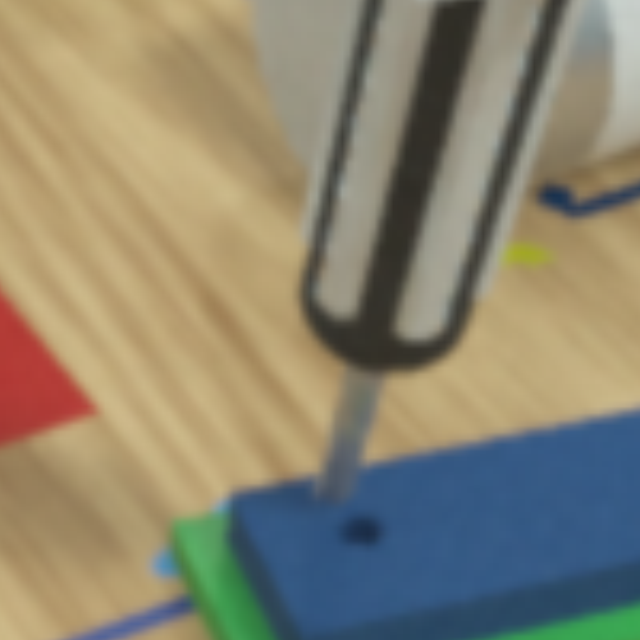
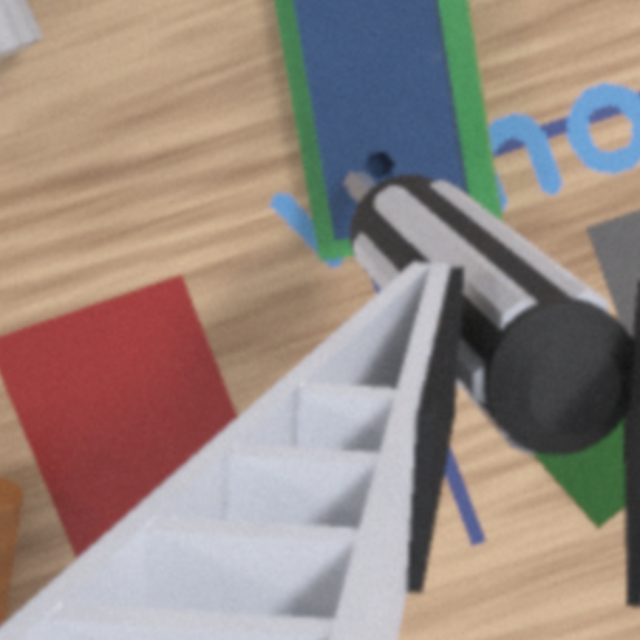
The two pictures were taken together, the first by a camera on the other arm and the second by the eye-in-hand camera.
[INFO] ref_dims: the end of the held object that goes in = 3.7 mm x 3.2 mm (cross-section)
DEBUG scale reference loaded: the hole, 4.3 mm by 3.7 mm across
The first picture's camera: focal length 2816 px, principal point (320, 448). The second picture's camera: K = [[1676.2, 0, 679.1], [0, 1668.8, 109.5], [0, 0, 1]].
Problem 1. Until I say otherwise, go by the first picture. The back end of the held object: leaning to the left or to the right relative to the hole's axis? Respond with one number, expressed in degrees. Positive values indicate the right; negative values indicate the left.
5
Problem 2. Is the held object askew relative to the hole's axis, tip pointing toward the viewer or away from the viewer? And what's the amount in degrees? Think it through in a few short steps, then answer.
If it were straight, the held object would be seen about 48° from end-on
It's seen about 29° from end-on
Its back end leans 48 - 29 = 19° toward the viewer, so its tip points away from the viewer
Final answer: away, 19°
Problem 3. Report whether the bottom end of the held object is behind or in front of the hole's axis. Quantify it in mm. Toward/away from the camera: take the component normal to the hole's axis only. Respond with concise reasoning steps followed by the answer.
The first picture: tip at (334, 489), hole at (360, 528)
The second picture: tip at (355, 181), hole at (379, 165)
Let g be the gap along the axis, d the offset away from the first picture's camera, and s the offset to the right in the first picture
s ≈ -2.9 mm
In the first picture it looks 3.4 mm out along the axis: 0.73 g + 0.68 d + 0.01 s = 3.4
In the second picture it looks -1.2 mm across the axis (right is positive): -0.93 d - 0.37 s = -1.2
Solving: g = 2.4 mm, d = 2.4 mm
Final answer: behind, 2.4 mm
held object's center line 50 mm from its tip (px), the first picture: (415, 189)
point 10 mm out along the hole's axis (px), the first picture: (369, 448)
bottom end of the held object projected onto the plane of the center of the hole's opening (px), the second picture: (358, 178)
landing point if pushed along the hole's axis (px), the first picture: (332, 507)
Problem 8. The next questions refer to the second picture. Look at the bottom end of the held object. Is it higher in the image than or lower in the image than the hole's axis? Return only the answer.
lower
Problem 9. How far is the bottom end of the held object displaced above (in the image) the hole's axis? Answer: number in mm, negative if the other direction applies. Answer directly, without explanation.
-2.0
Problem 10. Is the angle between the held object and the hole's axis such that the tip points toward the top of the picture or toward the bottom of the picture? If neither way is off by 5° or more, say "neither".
neither
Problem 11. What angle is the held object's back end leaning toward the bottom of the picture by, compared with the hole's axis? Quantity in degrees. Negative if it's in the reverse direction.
1
